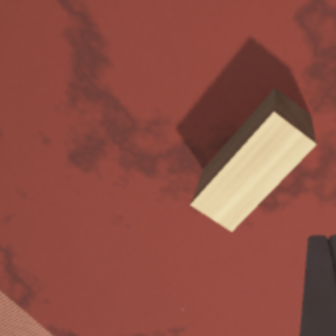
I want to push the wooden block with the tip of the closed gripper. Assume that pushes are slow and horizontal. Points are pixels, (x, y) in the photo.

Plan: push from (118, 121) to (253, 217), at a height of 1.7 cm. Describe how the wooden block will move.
It slides, and turns counterclockwise by about 55° (seen from above).

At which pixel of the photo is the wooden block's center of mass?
(253, 158)

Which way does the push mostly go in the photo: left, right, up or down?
right
